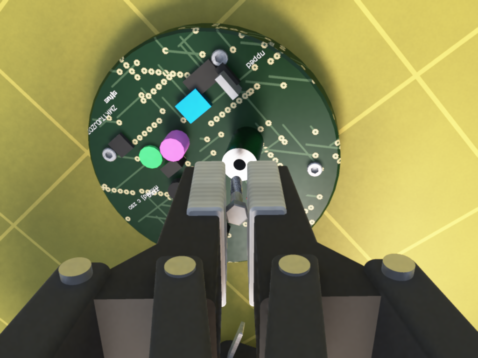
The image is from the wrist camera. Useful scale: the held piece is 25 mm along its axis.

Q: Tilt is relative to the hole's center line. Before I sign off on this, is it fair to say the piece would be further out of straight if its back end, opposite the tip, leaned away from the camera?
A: No
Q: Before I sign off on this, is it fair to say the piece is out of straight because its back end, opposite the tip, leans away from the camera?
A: No
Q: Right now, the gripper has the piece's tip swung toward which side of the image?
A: Left
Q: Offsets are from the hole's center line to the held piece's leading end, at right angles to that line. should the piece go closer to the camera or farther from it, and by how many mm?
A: closer to the camera, 2 mm
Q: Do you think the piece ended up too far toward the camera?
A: No
